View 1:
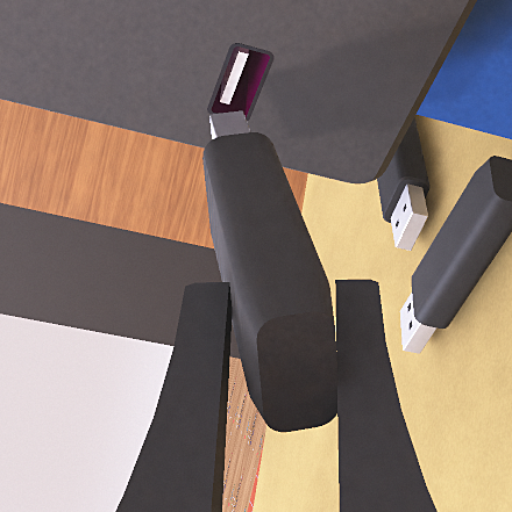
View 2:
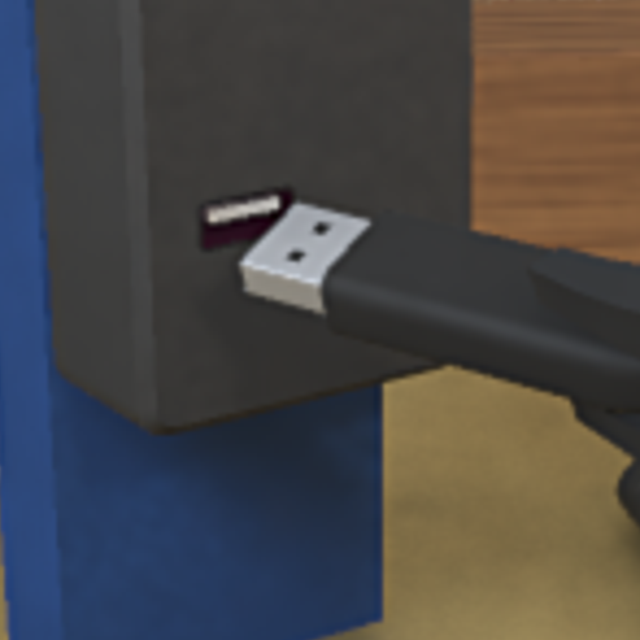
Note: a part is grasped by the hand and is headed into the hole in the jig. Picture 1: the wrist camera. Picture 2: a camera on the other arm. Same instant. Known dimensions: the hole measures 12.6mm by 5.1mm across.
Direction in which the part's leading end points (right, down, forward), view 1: [-0.24, -0.42, 0.87]
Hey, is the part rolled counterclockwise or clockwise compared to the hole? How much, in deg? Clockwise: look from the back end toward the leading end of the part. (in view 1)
Counterclockwise, 20.1 degrees
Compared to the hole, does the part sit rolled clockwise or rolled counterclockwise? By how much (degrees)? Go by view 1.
Counterclockwise, 20.1 degrees
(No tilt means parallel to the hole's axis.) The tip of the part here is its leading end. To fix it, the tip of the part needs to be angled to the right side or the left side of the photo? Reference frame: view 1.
It needs to be angled to the right side.
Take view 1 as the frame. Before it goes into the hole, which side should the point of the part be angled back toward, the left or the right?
It should be angled back toward the right.
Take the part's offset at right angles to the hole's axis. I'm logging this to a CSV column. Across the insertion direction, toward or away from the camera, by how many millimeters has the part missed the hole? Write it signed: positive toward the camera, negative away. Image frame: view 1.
-3.2
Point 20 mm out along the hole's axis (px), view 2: [339, 261]
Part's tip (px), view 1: [230, 153]
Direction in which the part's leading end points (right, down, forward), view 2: [-0.78, -0.26, 0.58]
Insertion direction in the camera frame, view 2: [-0.47, -0.31, 0.83]
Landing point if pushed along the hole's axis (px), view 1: [234, 101]
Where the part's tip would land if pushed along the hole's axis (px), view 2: [223, 224]
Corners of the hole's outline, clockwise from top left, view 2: [201, 207], [292, 189], [292, 229], [202, 248]
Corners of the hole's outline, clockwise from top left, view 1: [234, 45], [271, 55], [244, 120], [210, 111]
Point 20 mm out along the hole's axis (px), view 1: [233, 186]
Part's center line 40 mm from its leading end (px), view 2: [577, 327]
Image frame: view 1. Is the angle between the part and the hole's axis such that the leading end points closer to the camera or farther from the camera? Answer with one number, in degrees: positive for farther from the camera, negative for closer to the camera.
21.6
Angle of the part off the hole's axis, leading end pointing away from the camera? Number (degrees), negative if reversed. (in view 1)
21.6
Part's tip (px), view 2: [271, 247]
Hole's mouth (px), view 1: [240, 83]
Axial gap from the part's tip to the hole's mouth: 10.7 mm
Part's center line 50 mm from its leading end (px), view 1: [292, 351]
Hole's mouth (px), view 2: [247, 218]
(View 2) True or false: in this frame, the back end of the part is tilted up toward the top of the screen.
True
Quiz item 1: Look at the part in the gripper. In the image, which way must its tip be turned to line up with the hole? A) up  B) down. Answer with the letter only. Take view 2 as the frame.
A
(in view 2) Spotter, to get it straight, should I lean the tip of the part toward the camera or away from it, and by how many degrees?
Away from the camera, 21.5°
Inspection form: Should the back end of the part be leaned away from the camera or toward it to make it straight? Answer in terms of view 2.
The back end should be leaned 21.5° toward the camera.
